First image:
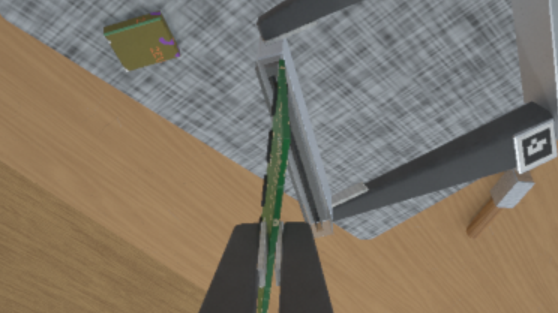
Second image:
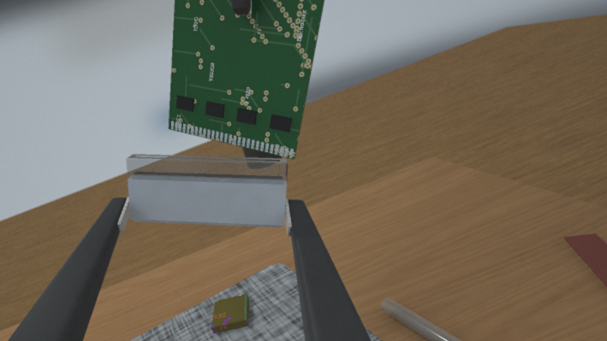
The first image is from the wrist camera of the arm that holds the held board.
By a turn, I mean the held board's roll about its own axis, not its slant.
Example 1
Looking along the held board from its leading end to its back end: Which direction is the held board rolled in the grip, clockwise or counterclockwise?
Counterclockwise
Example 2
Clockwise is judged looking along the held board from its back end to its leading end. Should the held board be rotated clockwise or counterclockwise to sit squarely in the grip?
Counterclockwise
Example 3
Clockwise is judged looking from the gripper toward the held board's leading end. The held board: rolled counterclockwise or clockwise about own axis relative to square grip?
Clockwise
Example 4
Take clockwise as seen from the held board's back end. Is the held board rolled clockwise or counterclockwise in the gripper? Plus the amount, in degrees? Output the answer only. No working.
Clockwise, 10°
